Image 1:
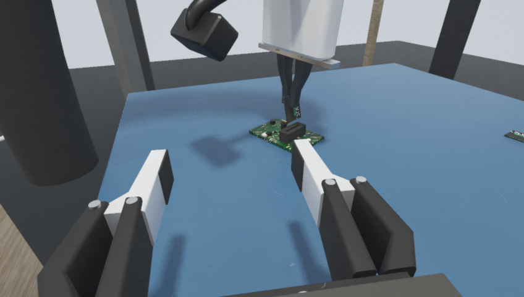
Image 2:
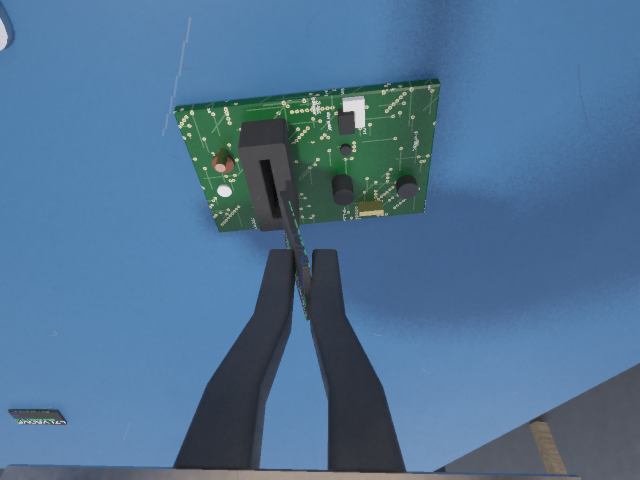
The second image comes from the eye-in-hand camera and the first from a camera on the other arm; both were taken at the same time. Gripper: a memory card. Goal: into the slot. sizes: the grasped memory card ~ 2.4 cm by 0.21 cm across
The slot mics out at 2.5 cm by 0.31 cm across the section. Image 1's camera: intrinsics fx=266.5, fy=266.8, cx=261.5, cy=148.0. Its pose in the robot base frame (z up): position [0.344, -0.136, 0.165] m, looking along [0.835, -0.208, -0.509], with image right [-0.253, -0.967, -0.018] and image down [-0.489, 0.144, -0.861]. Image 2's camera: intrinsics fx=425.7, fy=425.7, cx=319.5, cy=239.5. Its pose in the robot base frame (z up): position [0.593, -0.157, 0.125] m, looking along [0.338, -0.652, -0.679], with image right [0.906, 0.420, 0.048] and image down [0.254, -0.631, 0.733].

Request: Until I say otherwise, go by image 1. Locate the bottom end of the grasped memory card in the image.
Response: [293, 120]

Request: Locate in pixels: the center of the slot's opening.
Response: [292, 127]

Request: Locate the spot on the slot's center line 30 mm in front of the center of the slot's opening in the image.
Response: [293, 104]

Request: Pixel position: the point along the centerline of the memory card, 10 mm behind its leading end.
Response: [292, 112]

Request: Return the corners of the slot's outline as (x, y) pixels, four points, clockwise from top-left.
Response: [285, 130], [298, 124], [300, 125], [287, 131]

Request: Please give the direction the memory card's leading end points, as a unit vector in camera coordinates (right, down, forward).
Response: [0.17, 0.91, 0.38]

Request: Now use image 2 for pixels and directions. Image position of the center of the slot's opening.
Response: [271, 191]

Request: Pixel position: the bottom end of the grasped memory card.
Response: [285, 219]

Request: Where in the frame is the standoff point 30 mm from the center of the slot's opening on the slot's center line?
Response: [268, 262]

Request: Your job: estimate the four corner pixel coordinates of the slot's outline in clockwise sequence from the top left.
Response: [259, 161], [269, 160], [282, 218], [273, 219]

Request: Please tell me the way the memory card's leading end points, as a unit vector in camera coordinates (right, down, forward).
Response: [-0.25, -0.69, 0.68]

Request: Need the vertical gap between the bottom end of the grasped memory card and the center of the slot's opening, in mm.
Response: 6.8

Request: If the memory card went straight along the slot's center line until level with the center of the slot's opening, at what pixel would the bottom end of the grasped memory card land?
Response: [285, 205]

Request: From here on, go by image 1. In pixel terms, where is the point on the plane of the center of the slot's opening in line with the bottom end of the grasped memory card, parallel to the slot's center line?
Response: [293, 125]

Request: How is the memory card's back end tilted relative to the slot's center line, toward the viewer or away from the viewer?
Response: Away

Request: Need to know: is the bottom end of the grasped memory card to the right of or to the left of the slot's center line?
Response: Right

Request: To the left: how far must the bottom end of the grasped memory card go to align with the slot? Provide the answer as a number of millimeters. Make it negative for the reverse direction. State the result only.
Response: 1.0

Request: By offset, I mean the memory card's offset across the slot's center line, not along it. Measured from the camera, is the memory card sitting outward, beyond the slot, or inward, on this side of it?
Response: Outward

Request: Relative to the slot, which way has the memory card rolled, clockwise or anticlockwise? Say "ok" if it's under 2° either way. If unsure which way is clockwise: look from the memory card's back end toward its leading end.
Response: Clockwise

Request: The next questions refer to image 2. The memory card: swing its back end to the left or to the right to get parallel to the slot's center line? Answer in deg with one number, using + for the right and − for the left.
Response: -11

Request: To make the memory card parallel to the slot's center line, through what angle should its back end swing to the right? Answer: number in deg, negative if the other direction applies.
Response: -11
